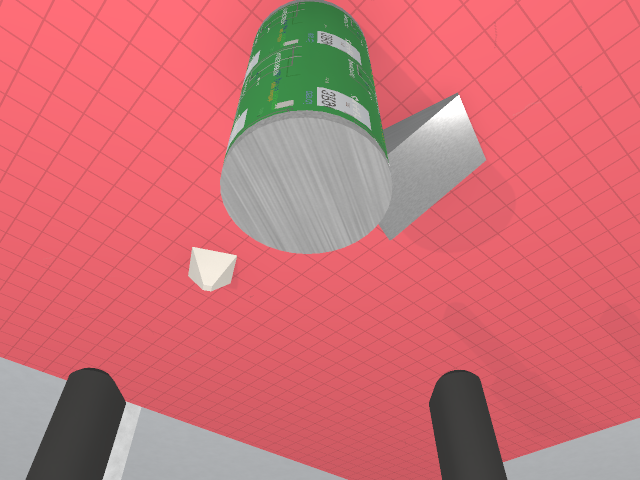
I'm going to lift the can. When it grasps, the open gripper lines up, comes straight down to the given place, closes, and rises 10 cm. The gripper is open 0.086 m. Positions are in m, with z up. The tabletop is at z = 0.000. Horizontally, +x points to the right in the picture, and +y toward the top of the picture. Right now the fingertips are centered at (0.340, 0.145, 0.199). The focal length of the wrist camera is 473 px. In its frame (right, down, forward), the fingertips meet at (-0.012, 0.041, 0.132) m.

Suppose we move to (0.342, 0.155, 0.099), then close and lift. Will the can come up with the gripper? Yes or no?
Yes

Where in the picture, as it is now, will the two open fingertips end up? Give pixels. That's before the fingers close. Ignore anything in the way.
(190, 151) and (397, 153)

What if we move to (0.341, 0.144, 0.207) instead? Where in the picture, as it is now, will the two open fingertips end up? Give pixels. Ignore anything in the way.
(115, 414) and (437, 416)

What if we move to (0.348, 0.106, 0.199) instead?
(180, 444) and (436, 445)
